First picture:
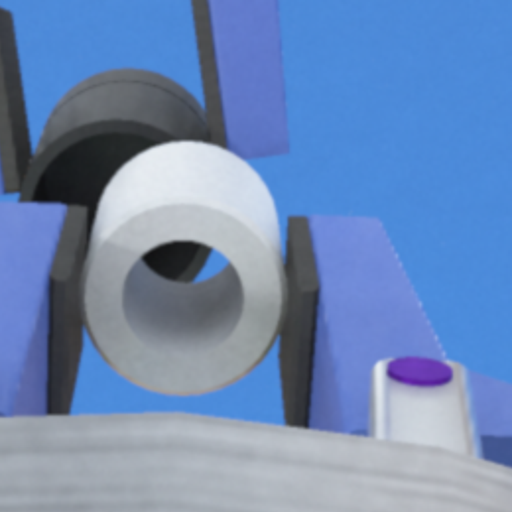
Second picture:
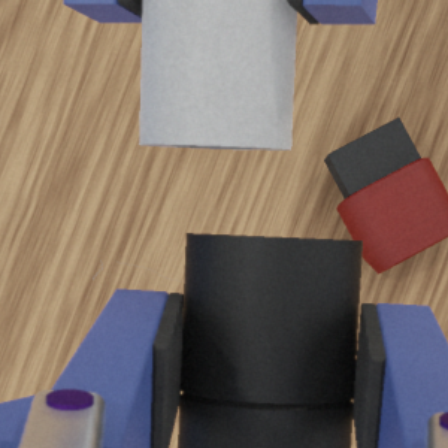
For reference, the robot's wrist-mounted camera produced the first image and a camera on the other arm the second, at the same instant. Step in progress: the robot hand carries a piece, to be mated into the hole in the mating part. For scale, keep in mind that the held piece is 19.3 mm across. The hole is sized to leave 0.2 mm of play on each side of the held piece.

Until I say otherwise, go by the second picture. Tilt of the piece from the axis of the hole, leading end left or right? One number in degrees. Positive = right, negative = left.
0.5
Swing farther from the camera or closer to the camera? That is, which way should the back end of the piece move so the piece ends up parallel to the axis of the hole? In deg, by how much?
Farther, 2.4 degrees
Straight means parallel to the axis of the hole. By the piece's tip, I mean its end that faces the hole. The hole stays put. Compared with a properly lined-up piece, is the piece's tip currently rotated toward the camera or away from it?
The tip is rotated 2.4° away from the camera.
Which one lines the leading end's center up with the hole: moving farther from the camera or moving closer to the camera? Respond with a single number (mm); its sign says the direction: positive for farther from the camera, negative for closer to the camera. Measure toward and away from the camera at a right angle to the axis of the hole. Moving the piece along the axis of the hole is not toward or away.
0.3
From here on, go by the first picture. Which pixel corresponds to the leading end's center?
[186, 231]
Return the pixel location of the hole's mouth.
[117, 218]
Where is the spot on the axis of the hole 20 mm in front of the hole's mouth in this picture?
[107, 272]
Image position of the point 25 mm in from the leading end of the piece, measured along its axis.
[182, 296]
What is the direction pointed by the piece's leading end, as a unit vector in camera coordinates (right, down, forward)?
[0.09, -0.31, 0.95]
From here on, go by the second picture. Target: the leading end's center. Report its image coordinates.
[215, 147]
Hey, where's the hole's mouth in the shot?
[274, 236]
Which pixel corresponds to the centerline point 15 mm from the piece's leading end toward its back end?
[219, 24]
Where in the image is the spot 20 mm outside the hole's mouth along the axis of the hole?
[282, 76]
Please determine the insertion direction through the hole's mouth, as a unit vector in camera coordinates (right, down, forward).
[-0.04, 0.99, 0.14]
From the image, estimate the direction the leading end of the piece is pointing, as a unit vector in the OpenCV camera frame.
[-0.03, 0.98, 0.18]
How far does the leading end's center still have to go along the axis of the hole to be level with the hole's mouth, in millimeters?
10.9 mm
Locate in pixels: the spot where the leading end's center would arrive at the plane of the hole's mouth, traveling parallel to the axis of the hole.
[211, 234]
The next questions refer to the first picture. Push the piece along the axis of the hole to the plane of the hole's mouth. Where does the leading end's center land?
[187, 204]
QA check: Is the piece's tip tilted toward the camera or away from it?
The tip is tilted 2.4° away from the camera.
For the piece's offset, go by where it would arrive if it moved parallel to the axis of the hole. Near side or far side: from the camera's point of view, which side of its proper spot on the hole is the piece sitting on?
Near side
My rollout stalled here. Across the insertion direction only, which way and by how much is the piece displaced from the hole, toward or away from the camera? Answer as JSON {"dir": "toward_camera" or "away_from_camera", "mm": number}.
{"dir": "toward_camera", "mm": 2.5}
